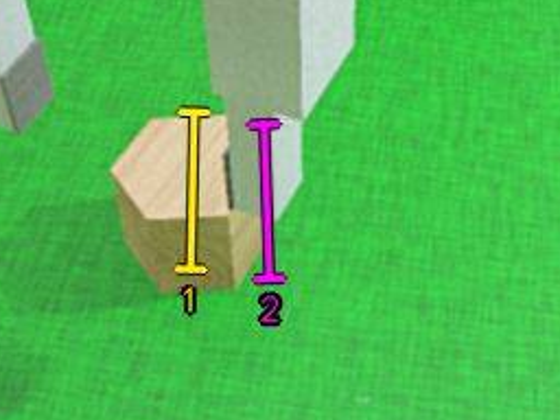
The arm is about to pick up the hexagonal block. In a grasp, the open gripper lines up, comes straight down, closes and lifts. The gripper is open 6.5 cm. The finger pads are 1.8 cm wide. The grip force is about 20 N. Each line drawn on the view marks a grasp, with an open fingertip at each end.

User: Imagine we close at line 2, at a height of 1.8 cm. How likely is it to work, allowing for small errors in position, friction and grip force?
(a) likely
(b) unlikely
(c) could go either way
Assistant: b
